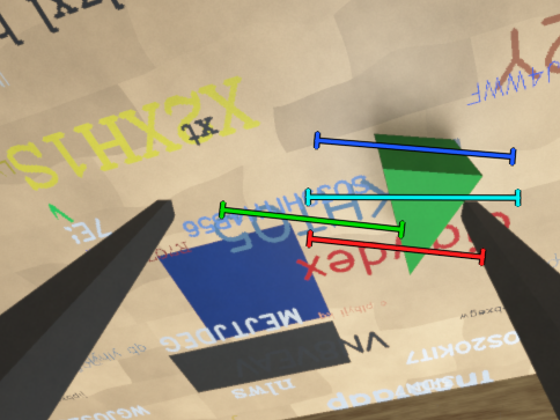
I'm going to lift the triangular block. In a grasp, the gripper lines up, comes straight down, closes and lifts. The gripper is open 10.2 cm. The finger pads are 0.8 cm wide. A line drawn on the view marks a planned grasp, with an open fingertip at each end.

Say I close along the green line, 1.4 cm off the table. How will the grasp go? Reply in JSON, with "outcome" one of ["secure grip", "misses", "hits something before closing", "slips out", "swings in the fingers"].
{"outcome": "hits something before closing"}
